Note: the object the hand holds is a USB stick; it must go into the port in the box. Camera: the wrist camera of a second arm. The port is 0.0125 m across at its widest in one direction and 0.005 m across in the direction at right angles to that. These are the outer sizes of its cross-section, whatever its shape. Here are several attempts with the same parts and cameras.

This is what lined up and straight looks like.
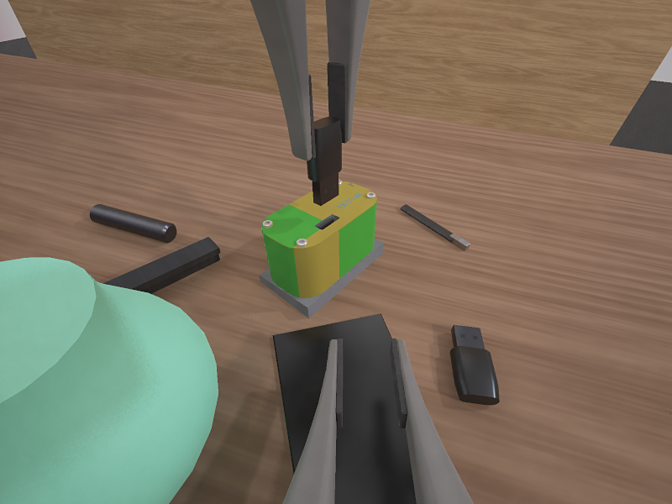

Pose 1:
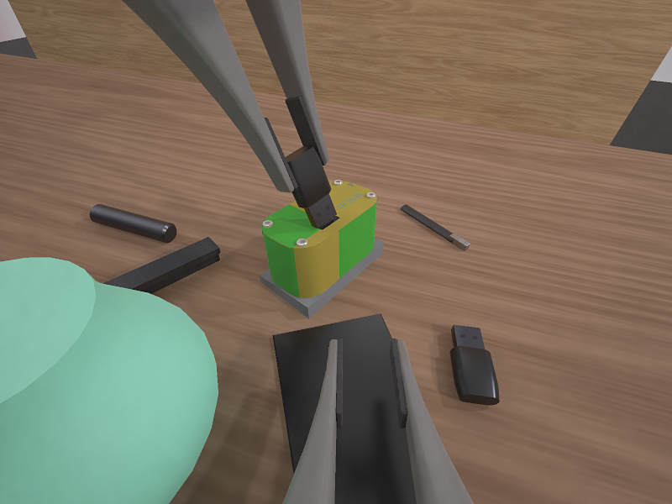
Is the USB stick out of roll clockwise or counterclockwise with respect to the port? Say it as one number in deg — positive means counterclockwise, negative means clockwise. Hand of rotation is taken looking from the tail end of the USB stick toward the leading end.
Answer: -10
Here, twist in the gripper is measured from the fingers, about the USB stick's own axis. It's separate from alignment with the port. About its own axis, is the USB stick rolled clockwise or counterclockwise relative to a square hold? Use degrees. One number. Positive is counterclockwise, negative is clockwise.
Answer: -12
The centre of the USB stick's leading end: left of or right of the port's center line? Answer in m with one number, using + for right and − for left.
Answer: -0.0012
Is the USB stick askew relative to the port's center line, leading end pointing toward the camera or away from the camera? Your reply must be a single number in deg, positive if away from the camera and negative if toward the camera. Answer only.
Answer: -3
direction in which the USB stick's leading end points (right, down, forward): [0.32, 0.75, 0.58]

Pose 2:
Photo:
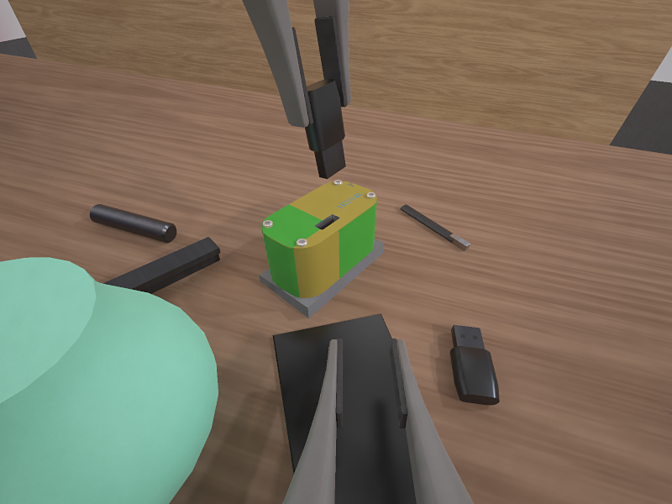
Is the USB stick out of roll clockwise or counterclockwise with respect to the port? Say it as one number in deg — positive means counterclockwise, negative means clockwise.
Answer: 0
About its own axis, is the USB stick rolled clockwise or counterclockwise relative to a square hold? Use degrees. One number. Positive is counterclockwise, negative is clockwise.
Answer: 0
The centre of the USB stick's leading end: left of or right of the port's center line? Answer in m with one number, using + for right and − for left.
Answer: 0.0031
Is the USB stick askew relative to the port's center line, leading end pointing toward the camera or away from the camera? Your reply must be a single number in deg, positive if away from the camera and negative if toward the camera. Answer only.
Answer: -1
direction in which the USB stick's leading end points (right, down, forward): [0.16, 0.77, 0.62]

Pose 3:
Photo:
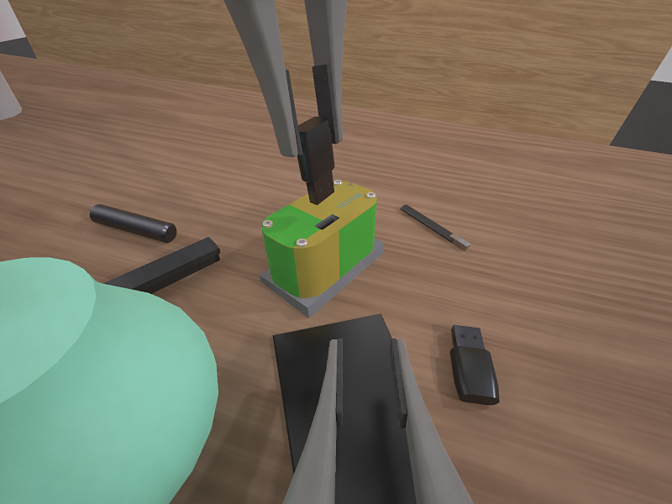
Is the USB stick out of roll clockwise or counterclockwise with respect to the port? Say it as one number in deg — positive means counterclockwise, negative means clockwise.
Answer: 1
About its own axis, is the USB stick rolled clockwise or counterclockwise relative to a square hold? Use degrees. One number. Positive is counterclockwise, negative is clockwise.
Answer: 6
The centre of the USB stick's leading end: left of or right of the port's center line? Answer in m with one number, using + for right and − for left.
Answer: -0.0017
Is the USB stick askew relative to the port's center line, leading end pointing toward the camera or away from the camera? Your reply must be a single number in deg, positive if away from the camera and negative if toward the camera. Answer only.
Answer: 3
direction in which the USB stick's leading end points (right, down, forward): [0.10, 0.73, 0.68]
